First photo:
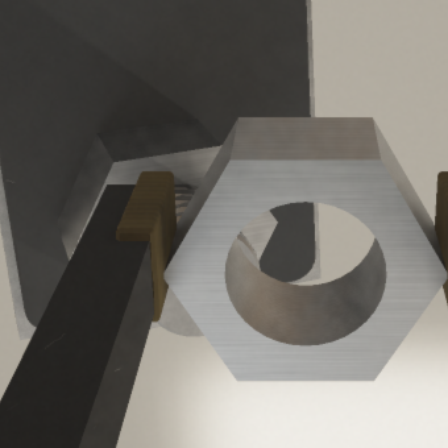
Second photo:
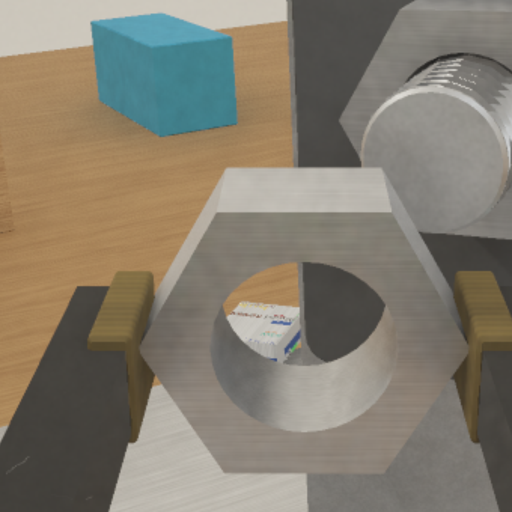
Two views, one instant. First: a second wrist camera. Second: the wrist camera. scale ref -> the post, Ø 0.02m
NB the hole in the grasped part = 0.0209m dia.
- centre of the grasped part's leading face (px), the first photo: (305, 221)
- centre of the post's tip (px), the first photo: (203, 284)
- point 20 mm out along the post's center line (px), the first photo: (240, 344)
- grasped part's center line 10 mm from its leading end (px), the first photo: (305, 252)
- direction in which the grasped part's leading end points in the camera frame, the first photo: [0.00, -0.39, 0.92]
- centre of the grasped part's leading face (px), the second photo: (304, 291)
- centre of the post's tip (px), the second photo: (431, 163)
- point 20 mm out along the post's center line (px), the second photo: (386, 213)
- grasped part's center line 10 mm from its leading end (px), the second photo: (304, 323)
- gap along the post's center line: 13.2 mm
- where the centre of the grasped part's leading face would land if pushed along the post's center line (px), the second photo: (338, 254)
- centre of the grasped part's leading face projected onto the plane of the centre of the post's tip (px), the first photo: (276, 190)
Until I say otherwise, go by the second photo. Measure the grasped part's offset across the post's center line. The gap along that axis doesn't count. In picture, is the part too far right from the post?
No
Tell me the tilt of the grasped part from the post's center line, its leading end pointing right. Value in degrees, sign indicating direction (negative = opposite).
-20
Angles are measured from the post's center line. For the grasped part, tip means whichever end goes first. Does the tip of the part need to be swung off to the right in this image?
Yes.
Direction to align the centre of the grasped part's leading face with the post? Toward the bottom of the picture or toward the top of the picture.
up
